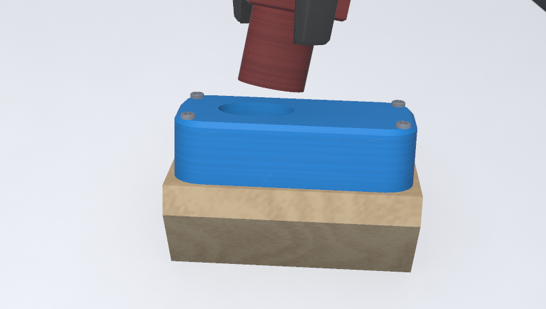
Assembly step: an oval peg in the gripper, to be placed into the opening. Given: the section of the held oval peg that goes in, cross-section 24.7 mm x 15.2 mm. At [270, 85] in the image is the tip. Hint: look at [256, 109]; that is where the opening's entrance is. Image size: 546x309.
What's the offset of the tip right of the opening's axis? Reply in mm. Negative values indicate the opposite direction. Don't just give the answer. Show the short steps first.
Tip at [270, 85], opening at [256, 109]
Gap along the axis ≈ 9.2 mm
Pushed straight in, it lands at [270, 109]
Its miss has a component of 14.0 px right
Scale that way ≈ 2.74 px/mm
Offset = 14.0 / 2.74 = 5.1 mm
Answer: 5.1
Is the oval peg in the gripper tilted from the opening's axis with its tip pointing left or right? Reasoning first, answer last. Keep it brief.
Tip at [270, 85]
30 mm back along its center line: [288, 3]
If it were straight, that would be at [273, 2]
The difference has a component of 15.0 px right
At about 2.83 px/mm, that's 15.0 / 2.83 = 5.3 mm
Its rear end leans asin(5.3 / 30) = 10° that way, so its tip points left
Answer: Left
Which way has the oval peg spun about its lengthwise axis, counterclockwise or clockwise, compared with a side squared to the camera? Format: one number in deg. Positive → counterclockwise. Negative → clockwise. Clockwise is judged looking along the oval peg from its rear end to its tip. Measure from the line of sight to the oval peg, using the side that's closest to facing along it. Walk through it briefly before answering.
Across its tip, its midline runs from [238, 79] to [303, 90]
Square to the camera, that would run from [238, 78] to [303, 92]
So it's rolled about 13° counterclockwise
Answer: 13
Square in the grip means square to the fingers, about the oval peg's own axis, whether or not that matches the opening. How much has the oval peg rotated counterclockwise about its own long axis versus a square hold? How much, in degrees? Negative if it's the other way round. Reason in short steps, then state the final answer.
Across its tip, its midline runs from [238, 79] to [303, 90]
Square in the fingers, that would run from [241, 82] to [299, 88]
So it's rolled about 18° clockwise
Answer: -18
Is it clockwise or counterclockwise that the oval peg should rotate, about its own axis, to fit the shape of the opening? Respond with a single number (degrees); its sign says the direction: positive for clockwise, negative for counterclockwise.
13
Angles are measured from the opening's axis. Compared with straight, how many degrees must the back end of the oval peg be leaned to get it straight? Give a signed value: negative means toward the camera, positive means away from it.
-5°
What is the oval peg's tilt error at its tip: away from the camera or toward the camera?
The tip is off by 5° toward the camera.
